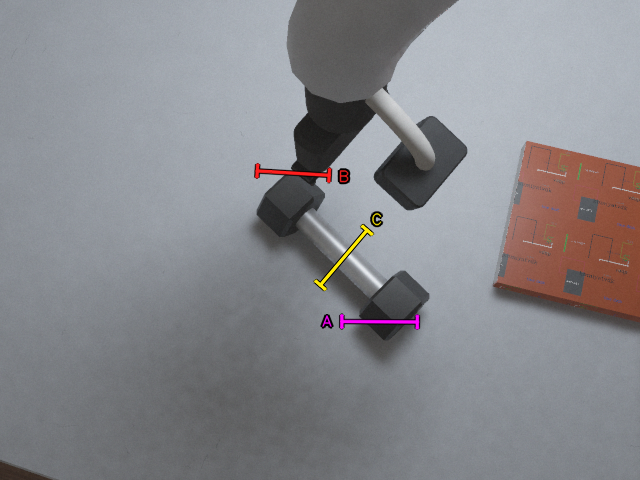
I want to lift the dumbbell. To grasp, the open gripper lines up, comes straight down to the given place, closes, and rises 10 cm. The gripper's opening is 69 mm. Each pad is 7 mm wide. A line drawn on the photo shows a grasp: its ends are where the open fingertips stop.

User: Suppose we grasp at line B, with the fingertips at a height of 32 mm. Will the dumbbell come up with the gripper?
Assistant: No
